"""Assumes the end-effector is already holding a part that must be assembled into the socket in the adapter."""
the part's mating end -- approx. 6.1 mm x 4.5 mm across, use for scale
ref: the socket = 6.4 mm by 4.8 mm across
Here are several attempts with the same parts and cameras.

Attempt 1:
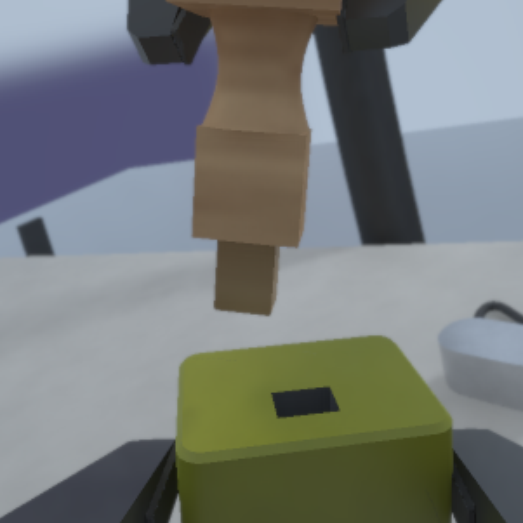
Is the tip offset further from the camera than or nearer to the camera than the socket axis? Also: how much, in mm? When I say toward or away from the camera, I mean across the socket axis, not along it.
Further, 5 mm
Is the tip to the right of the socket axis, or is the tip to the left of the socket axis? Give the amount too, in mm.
Left, 6 mm
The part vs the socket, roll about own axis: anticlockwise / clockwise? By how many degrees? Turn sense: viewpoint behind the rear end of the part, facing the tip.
Clockwise, 15.5°
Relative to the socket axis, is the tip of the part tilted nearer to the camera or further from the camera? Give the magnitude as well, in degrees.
Nearer, 0.4°
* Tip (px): [245, 305]
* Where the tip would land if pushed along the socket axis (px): [249, 379]

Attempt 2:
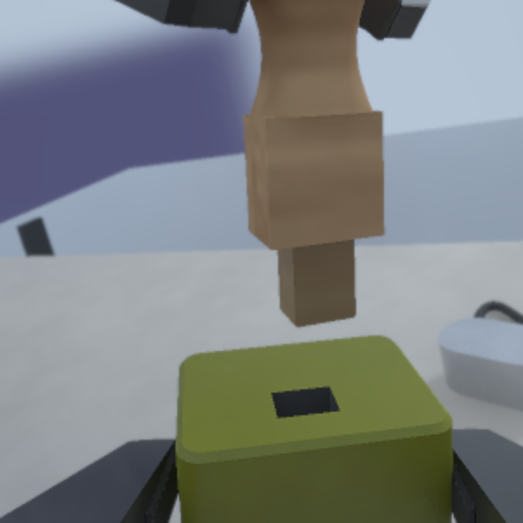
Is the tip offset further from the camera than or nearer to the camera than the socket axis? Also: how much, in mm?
Nearer, 2 mm
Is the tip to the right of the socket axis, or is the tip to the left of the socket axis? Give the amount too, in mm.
Right, 2 mm
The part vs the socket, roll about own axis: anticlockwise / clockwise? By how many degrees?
Anticlockwise, 10.3°
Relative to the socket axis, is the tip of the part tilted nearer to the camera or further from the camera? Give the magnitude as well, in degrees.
Nearer, 1.0°
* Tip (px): [317, 314]
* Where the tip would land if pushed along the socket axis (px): [320, 412]

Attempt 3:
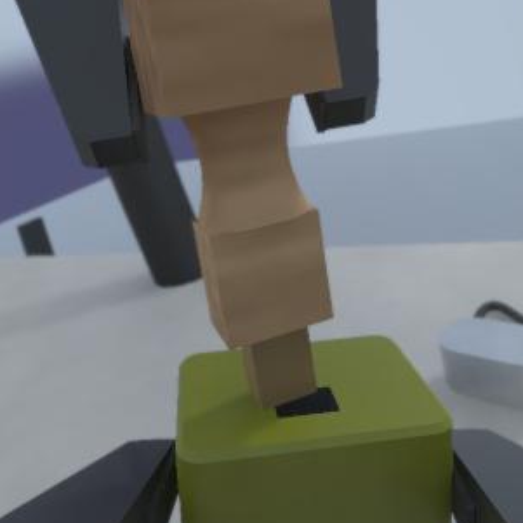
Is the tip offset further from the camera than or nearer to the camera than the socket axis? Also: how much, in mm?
Further, 1 mm
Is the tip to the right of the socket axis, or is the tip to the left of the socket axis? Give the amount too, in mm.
Left, 2 mm
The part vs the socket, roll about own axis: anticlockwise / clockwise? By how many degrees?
Anticlockwise, 12.4°
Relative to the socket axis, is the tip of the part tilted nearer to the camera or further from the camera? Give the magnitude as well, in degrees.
Further, 1.6°
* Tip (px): [282, 391]
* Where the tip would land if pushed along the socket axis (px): [282, 395]

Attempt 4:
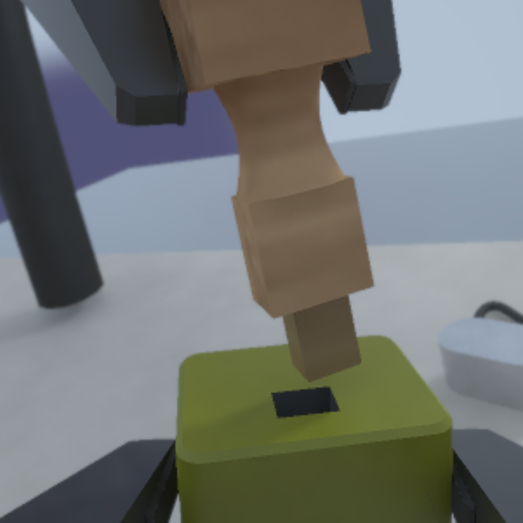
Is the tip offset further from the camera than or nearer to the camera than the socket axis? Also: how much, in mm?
Further, 2 mm
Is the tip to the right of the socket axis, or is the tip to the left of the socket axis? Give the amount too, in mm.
Right, 2 mm
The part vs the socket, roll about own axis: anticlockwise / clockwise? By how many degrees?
Anticlockwise, 10.5°
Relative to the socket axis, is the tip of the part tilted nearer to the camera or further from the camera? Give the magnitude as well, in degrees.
Nearer, 2.0°
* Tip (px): [326, 365]
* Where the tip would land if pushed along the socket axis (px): [327, 391]

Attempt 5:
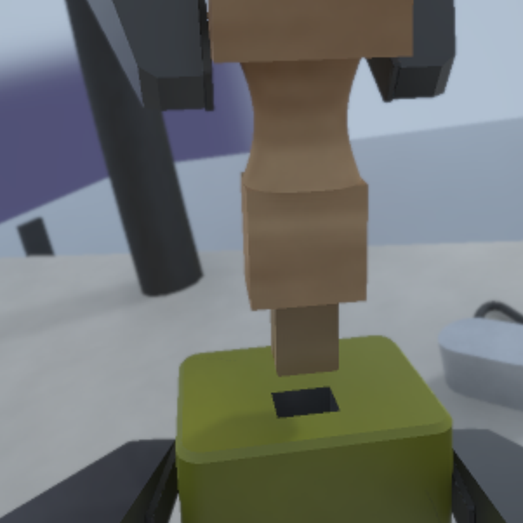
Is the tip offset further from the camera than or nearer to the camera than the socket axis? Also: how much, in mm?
0 mm
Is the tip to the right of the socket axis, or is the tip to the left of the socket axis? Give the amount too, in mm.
0 mm
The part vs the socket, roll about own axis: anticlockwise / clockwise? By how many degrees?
Clockwise, 0.5°
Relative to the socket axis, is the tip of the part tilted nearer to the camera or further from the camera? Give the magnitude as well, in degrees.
Further, 4.6°
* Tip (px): [303, 361]
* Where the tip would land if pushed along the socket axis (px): [305, 401]

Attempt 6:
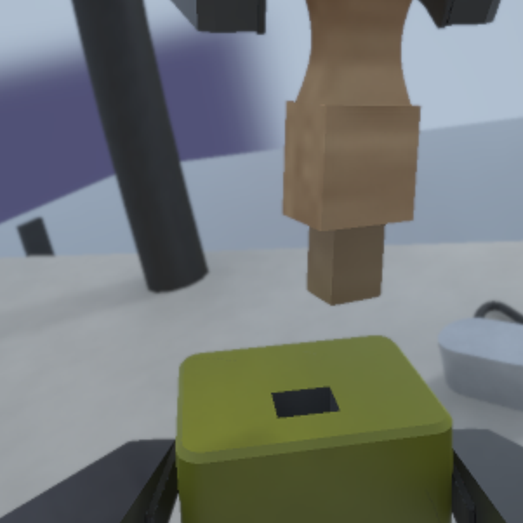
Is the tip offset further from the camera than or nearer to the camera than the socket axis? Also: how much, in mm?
Further, 2 mm
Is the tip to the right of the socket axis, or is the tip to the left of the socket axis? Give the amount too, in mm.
Right, 4 mm
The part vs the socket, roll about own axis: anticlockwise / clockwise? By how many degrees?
Anticlockwise, 20.8°
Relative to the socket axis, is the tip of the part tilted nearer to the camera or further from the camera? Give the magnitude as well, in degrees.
Nearer, 0.9°
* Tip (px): [343, 294]
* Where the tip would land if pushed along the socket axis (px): [345, 392]

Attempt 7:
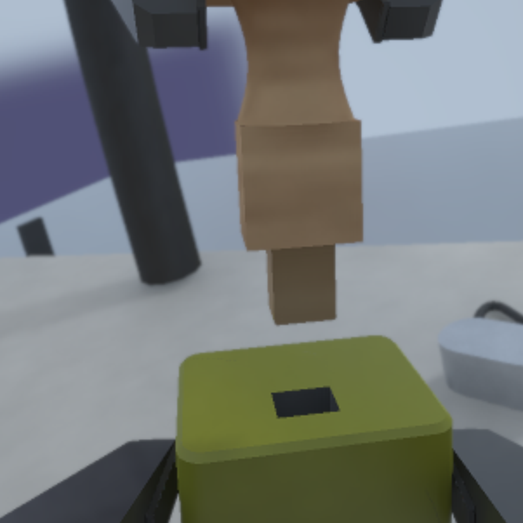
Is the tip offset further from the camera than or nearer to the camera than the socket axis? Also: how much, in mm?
0 mm
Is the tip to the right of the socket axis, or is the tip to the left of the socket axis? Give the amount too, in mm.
0 mm
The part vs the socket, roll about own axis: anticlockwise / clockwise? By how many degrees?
0.0°
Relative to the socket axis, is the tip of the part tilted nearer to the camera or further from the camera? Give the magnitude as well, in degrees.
0.0°
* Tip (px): [301, 314]
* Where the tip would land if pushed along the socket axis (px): [304, 401]

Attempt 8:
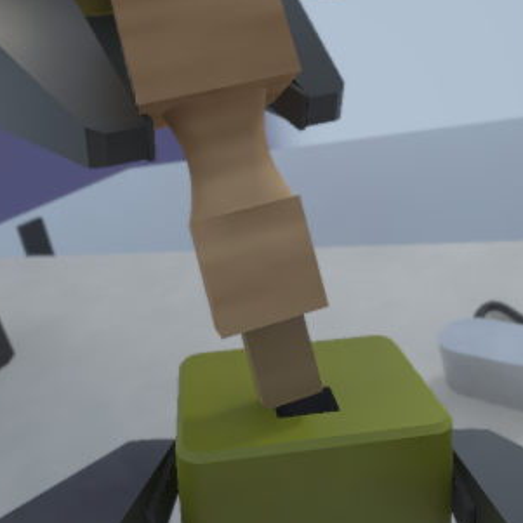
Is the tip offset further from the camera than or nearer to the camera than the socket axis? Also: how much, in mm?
Nearer, 1 mm
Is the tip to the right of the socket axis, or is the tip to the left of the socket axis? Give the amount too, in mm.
Left, 2 mm
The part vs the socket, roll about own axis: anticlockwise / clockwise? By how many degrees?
Anticlockwise, 5.8°
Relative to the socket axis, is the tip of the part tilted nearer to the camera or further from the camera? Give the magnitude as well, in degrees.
Nearer, 12.5°
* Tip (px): [289, 395]
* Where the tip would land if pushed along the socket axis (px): [290, 405]
